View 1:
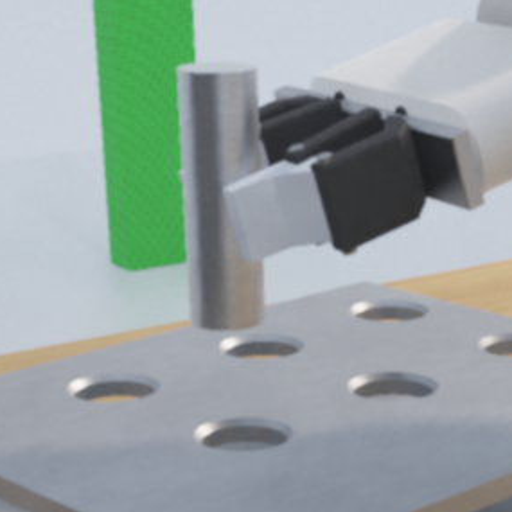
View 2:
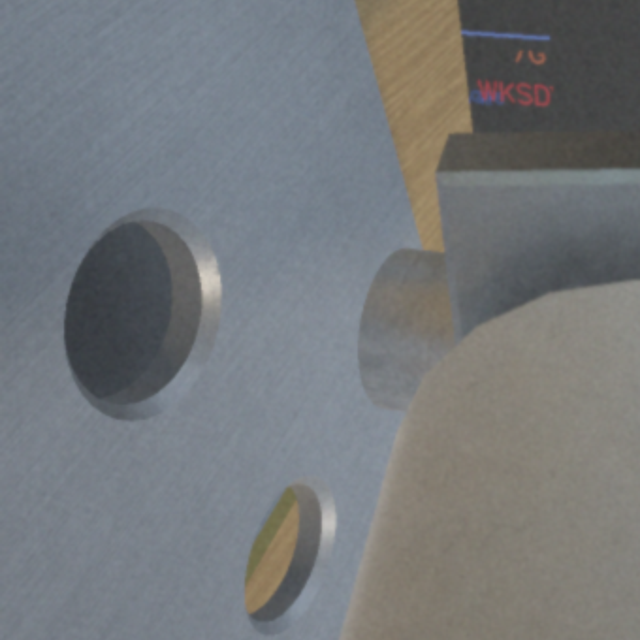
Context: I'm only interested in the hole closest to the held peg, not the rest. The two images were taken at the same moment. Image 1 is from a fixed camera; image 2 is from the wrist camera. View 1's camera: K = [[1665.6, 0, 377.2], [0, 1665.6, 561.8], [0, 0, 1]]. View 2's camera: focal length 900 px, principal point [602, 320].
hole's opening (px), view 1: [244, 433]
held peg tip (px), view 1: [227, 320]
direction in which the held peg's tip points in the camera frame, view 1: [0.00, 0.91, 0.41]
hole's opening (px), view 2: [151, 314]
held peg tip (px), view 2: [399, 328]
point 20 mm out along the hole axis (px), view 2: [275, 334]
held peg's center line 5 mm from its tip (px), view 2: [432, 333]
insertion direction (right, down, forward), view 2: [-0.96, -0.14, 0.23]
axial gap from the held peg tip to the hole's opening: 37 mm
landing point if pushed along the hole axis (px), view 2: [170, 293]
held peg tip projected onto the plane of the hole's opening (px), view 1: [232, 437]
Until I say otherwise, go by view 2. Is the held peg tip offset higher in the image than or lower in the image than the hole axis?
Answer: higher
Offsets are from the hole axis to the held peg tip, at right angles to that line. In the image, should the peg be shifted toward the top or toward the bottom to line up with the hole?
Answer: Toward the bottom
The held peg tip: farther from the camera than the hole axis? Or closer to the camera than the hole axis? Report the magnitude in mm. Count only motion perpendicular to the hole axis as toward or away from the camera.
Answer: farther, 3 mm
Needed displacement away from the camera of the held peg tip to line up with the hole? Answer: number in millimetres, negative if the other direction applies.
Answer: -3
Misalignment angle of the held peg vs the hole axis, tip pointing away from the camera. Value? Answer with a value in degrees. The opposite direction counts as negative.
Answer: 0
